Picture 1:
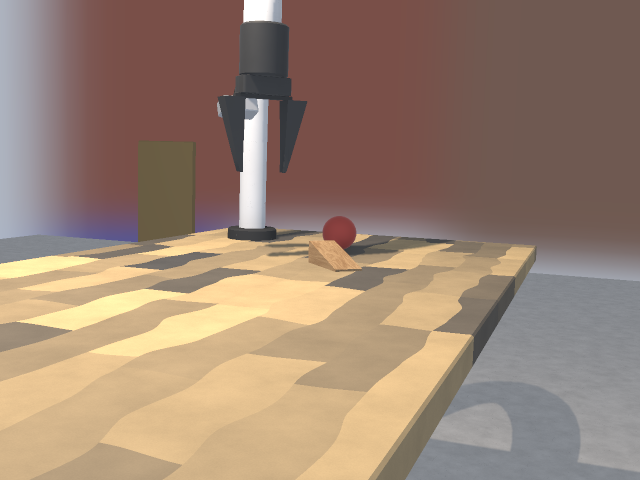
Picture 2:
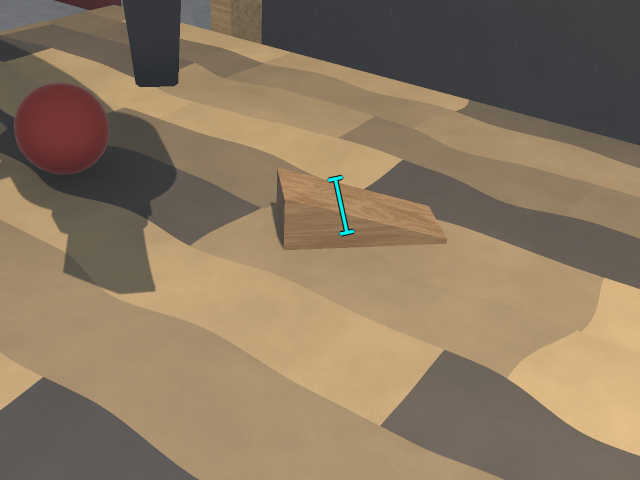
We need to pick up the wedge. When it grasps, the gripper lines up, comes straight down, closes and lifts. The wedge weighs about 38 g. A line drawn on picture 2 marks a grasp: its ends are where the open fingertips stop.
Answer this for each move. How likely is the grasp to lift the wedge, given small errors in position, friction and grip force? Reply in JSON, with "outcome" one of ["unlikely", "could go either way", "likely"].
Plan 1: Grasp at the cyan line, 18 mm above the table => {"outcome": "likely"}
